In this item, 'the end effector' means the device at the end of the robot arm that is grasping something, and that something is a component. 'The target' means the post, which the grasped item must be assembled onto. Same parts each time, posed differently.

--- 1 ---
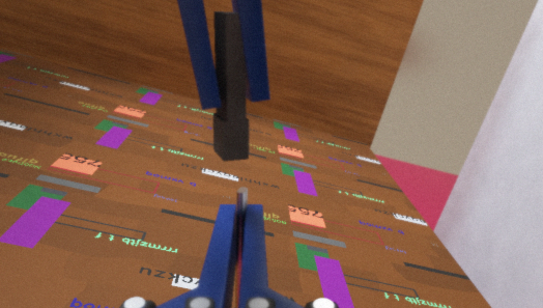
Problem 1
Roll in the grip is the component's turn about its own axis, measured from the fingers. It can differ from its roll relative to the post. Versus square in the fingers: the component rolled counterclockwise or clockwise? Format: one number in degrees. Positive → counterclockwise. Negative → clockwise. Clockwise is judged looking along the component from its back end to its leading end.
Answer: 12.0
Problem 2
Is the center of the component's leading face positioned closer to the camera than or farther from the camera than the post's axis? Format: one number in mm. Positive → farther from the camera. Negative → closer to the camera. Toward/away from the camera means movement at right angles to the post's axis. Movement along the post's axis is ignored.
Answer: 0
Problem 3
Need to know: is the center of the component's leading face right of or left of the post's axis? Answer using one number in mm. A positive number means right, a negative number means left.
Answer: -4
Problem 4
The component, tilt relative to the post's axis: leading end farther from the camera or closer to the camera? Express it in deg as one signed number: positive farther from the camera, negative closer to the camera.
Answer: 2.4
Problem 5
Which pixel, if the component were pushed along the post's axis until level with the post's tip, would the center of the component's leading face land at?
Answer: (230, 189)

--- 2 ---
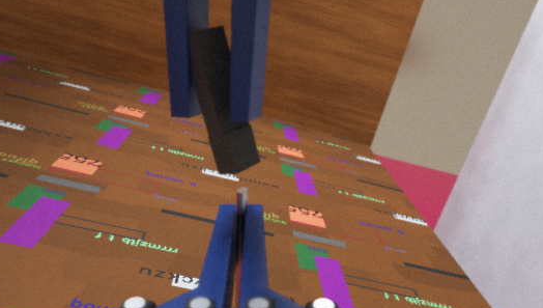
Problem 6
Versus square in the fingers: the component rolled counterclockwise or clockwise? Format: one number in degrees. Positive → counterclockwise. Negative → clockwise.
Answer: -27.2
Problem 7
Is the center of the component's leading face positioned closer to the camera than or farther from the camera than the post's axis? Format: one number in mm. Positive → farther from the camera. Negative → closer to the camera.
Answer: -3
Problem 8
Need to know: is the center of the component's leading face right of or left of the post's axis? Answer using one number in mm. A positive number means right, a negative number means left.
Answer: -1
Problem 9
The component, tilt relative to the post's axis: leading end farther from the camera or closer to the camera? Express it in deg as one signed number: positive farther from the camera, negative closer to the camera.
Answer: -4.2
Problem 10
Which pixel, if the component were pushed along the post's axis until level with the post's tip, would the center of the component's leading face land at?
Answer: (239, 193)

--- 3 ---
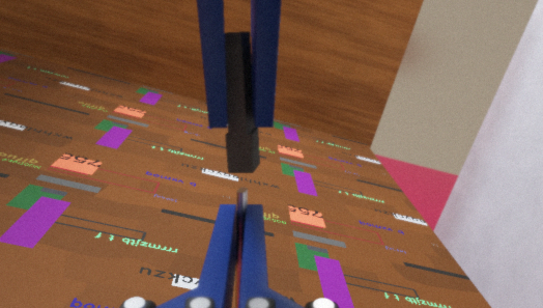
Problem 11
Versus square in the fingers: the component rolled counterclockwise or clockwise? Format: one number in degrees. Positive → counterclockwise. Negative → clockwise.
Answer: -15.1
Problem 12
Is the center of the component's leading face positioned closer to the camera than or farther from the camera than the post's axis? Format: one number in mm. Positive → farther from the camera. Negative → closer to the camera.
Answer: 3
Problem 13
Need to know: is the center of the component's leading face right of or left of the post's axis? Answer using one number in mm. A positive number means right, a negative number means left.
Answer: 1
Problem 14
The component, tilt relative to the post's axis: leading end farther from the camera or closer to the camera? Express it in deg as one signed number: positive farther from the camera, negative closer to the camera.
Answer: -1.3
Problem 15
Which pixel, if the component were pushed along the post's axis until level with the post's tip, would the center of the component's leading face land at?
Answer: (244, 187)

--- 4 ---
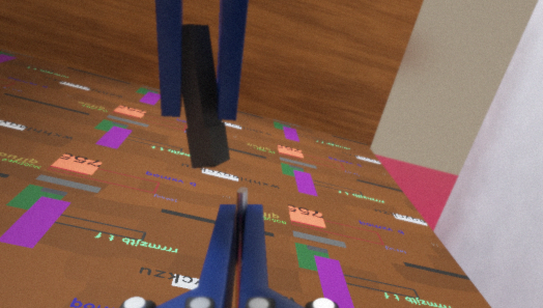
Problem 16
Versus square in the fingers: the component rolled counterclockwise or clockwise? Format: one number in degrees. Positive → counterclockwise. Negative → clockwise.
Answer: -28.7
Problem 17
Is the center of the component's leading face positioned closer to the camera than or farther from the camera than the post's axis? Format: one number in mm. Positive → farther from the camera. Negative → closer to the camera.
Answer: 2
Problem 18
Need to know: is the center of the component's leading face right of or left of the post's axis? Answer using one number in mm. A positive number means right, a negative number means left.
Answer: -10
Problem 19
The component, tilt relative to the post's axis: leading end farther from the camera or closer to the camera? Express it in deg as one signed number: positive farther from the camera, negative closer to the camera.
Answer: -5.2
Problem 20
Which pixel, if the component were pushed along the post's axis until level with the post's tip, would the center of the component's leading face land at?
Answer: (211, 187)

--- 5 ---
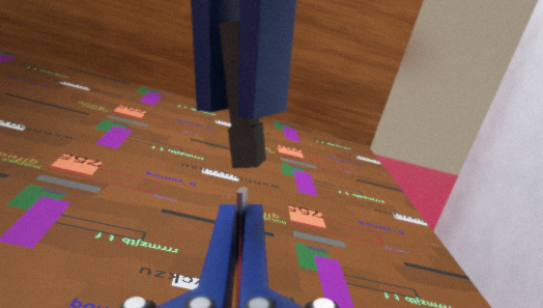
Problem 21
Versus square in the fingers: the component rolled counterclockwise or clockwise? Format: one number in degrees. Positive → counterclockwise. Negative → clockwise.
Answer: 18.6
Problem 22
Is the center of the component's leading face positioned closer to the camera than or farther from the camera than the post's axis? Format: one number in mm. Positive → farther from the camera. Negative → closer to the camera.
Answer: -1
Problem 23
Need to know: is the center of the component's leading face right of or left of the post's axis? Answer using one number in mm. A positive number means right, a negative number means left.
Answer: 2
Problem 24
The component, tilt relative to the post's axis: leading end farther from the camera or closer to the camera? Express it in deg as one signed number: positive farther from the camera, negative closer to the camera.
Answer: -4.9
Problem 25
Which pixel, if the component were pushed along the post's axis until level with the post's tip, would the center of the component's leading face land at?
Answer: (249, 191)

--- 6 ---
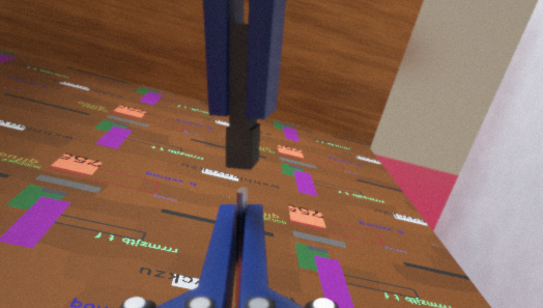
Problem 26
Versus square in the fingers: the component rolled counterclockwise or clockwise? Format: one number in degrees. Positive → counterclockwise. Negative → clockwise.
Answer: 0.0
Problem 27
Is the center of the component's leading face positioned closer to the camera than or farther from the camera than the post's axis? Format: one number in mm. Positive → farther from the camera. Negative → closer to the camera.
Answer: 0
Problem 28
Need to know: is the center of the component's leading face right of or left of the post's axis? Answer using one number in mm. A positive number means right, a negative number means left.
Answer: 0
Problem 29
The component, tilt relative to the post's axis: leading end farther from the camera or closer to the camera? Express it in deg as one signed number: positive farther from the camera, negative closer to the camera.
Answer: 0.0
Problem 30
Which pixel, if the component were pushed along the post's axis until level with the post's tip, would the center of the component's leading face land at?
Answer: (242, 190)

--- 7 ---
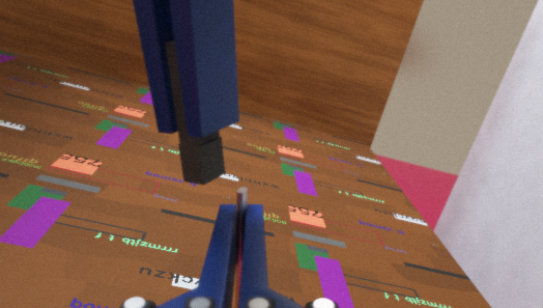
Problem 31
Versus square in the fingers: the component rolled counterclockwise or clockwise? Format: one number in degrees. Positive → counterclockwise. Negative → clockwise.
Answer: 0.0
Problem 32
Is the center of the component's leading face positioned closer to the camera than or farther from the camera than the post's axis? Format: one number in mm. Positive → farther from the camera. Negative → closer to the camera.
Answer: 0
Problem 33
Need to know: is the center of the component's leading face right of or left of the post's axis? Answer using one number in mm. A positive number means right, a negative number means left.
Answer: -12
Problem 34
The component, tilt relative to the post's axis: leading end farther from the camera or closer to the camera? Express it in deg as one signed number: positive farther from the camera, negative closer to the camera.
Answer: 2.3
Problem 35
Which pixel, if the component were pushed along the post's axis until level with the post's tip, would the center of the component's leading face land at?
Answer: (205, 189)

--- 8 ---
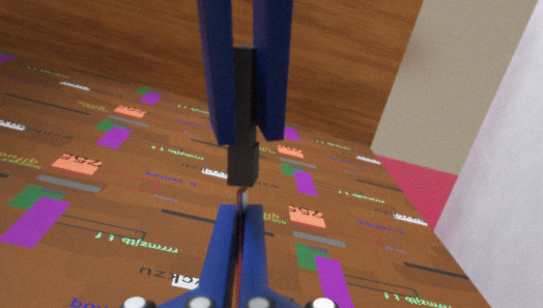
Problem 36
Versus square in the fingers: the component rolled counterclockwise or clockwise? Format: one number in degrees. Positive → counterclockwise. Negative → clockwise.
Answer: -21.3
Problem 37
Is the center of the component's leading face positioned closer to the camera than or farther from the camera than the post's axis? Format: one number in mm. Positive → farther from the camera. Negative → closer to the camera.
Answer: 1
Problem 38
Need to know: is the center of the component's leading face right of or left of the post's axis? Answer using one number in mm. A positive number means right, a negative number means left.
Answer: 0
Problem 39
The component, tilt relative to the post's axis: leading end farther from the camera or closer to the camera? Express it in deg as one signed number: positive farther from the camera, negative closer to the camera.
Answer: 0.0
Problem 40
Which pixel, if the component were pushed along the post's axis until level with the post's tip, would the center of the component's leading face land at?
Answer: (243, 188)
